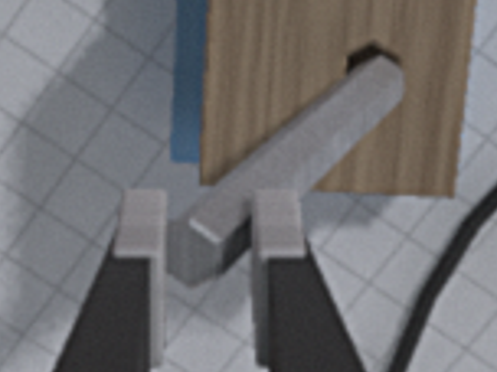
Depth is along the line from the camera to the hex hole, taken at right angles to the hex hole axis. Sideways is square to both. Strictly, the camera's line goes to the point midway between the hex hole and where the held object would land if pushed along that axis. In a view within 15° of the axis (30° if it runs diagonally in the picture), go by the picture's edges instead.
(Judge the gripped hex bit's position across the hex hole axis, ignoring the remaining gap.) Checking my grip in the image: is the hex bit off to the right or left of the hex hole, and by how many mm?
Right, 1.2 mm
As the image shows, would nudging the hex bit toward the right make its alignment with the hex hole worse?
Yes
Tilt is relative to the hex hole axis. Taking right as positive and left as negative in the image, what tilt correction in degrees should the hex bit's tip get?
-20°
